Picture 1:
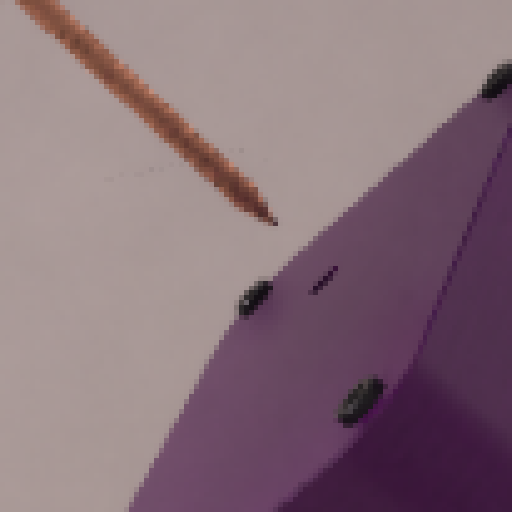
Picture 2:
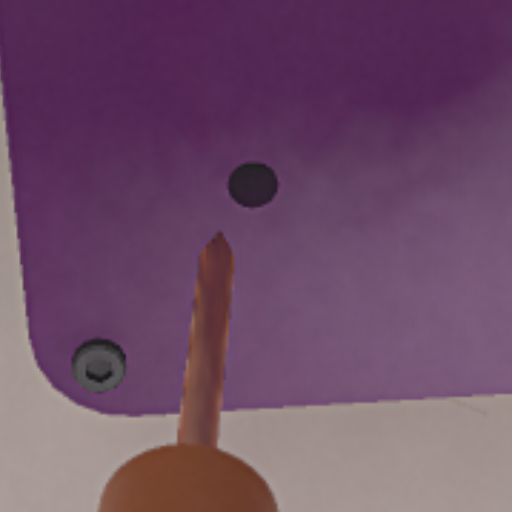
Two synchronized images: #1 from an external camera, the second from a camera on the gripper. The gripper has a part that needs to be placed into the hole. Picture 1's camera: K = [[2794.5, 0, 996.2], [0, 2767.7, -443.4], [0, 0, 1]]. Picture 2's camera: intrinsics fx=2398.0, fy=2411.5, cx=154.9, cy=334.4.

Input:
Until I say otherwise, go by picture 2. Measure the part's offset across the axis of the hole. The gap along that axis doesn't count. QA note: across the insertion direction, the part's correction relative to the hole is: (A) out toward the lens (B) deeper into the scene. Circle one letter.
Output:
A

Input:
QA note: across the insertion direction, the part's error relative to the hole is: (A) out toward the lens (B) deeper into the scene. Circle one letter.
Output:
B

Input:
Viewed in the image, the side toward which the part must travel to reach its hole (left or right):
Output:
Right

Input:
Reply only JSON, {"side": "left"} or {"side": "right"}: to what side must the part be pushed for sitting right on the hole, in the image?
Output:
{"side": "right"}

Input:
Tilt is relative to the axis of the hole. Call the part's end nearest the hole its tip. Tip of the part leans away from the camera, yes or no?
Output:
No

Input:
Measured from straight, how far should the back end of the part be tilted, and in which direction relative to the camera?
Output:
2°, toward the camera

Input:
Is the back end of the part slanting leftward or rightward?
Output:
It slants leftward.

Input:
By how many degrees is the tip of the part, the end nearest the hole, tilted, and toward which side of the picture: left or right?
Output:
4° to the right
